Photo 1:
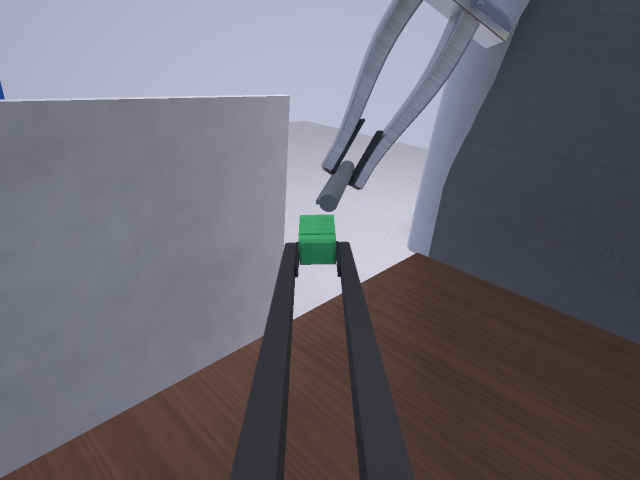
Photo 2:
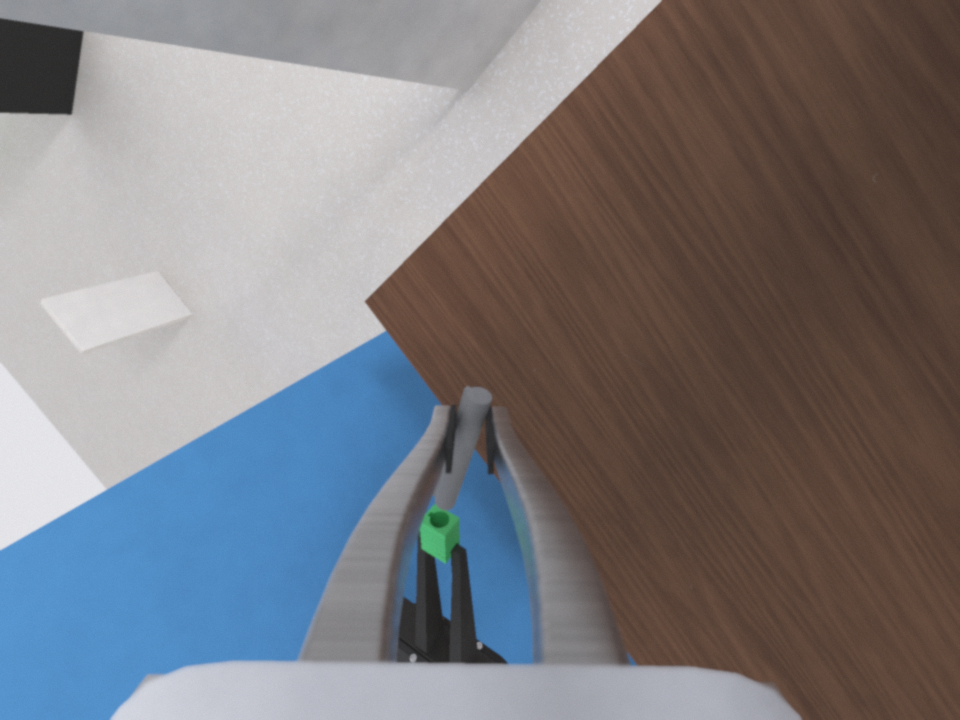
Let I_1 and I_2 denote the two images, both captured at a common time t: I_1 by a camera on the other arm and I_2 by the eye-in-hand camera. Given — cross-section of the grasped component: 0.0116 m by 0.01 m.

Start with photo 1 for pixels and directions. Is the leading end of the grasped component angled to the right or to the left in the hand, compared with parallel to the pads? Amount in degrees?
12° left
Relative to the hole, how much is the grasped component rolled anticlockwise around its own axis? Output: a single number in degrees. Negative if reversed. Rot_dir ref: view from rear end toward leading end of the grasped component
2
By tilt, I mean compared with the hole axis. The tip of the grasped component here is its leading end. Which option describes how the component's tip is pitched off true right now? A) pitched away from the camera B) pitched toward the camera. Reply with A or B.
B
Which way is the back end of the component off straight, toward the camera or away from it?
Away from the camera, by 4°.
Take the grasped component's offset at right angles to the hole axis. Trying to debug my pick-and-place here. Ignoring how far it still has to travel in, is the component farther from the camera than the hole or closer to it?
Closer
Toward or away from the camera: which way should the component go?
Away from the camera
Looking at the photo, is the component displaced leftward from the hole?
No
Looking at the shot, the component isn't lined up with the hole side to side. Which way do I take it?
Left
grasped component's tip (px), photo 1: [328, 203]
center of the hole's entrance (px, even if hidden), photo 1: [316, 226]
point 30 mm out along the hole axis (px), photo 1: [316, 201]
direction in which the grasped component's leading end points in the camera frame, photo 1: [-0.21, 0.43, -0.88]
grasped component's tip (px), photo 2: [445, 501]
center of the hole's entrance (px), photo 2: [439, 519]
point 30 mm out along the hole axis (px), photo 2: [437, 479]
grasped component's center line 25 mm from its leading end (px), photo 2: [455, 468]
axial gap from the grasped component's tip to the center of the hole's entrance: 21 mm
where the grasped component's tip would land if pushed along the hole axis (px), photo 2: [446, 528]
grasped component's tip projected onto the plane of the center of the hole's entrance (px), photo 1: [329, 221]
